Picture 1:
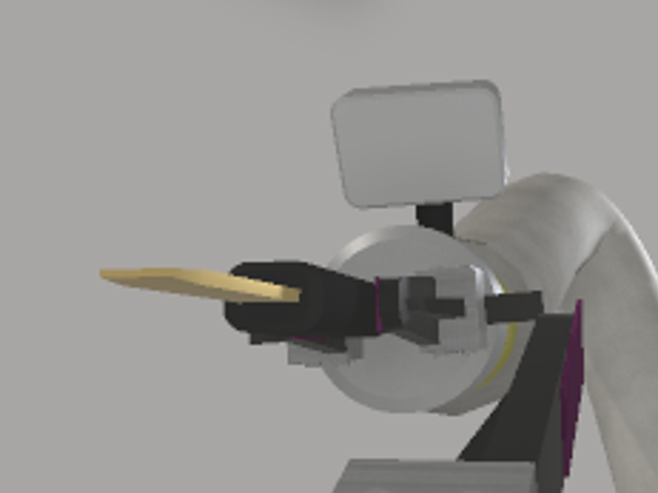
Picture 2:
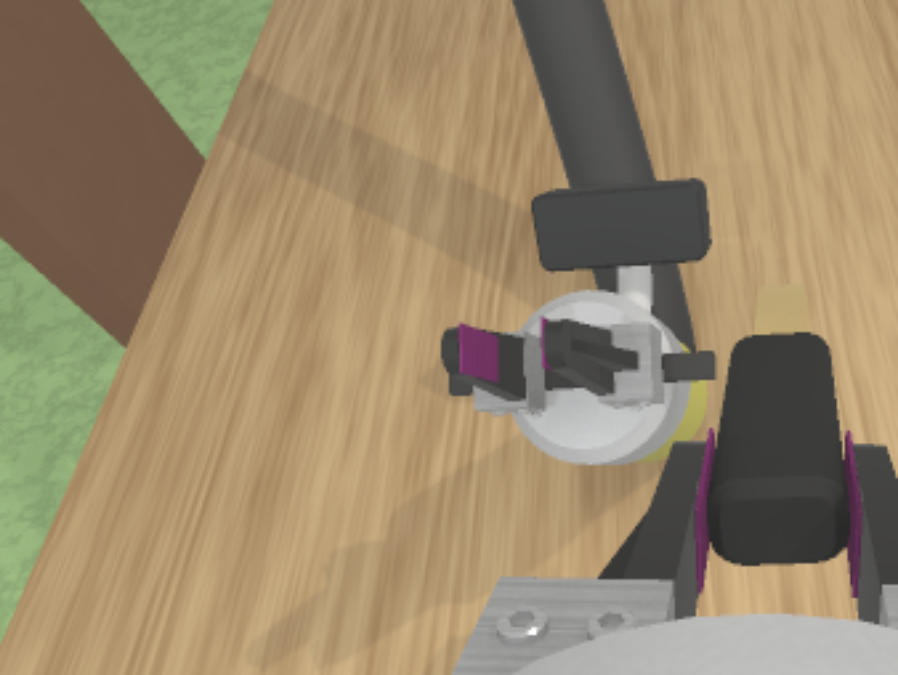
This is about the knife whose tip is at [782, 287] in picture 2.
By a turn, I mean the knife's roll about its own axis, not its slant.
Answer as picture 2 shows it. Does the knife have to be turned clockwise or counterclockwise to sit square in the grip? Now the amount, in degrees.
Clockwise, 4 deg

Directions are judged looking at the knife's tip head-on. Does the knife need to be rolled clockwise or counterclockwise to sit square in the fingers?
Counterclockwise

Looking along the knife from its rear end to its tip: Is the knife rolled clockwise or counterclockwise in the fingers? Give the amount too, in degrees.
Counterclockwise, 4 deg
